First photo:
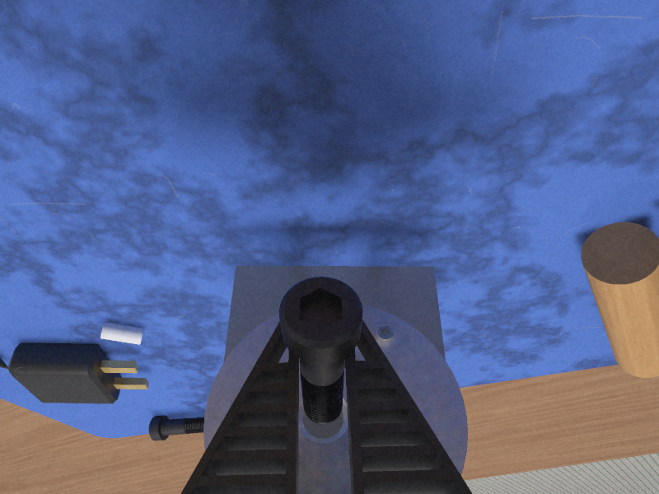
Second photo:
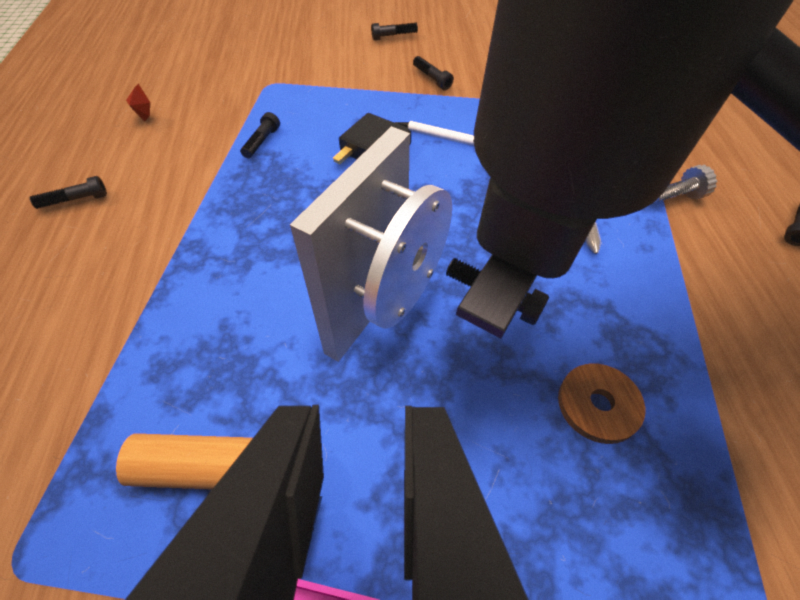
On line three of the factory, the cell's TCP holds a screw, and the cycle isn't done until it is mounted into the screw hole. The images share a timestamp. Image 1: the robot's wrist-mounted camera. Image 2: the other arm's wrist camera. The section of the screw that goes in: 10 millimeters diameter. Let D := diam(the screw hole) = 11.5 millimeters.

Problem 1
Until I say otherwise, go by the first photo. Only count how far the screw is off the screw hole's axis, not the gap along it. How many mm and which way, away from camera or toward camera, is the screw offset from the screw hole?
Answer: 3.2 mm toward the camera.
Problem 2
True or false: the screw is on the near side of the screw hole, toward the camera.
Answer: True
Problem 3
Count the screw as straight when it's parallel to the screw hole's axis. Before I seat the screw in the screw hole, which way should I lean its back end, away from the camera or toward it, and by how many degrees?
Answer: Toward the camera, by 2 degrees.
